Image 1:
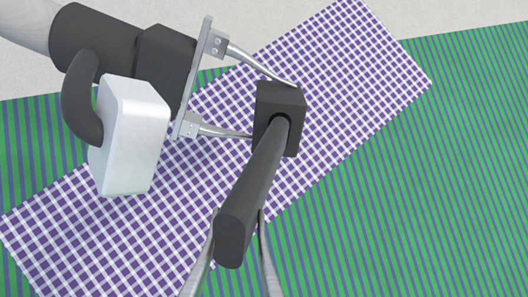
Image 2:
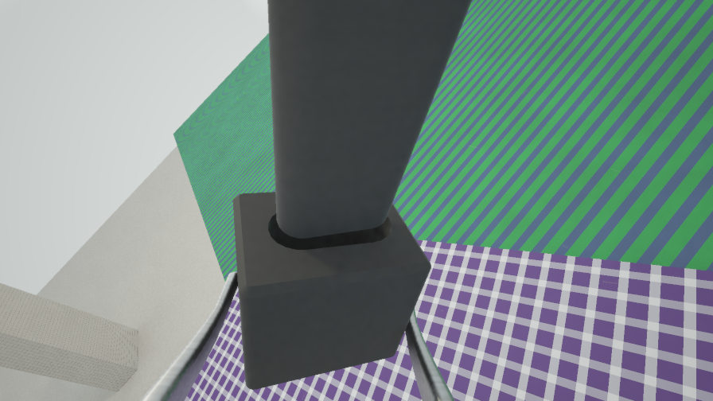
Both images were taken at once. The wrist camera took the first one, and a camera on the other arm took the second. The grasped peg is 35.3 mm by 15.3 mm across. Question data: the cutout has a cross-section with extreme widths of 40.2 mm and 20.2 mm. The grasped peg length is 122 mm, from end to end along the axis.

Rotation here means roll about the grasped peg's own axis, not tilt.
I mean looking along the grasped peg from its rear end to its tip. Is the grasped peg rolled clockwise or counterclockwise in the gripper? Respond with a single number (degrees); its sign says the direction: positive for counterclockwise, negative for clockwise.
-1
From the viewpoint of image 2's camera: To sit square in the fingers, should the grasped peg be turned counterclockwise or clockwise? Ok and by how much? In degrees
1 degree counterclockwise
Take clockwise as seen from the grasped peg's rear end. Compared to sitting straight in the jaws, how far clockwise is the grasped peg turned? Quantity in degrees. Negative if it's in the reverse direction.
+1
